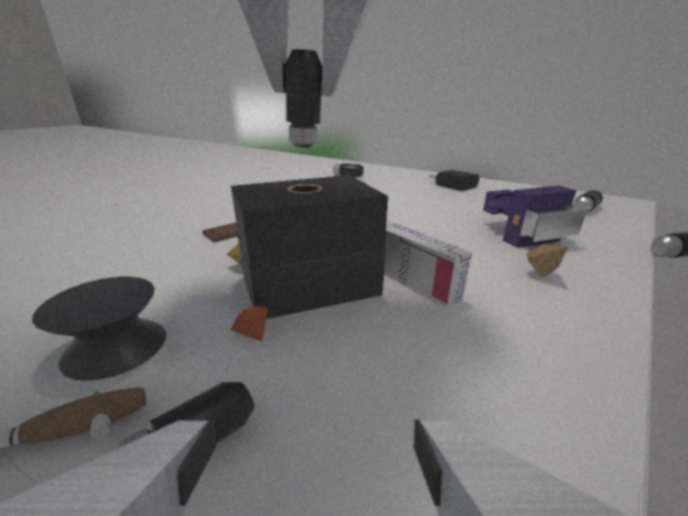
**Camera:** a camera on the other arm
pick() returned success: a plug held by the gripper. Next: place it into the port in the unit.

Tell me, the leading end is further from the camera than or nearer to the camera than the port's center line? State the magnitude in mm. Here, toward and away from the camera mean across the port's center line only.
Unclear from this view: somewhere between 9 mm nearer and 5 mm further. A closer look or another angle would help.
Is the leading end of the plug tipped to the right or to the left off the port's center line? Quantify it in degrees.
4 degrees left
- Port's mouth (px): (305, 188)
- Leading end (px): (302, 146)
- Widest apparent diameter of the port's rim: 28 px
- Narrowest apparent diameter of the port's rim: 7 px
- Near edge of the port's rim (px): (305, 192)
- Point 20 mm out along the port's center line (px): (303, 157)
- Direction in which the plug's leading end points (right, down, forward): [-0.06, 0.87, 0.50]
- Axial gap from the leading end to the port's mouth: 26 mm
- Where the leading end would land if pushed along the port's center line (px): (304, 187)
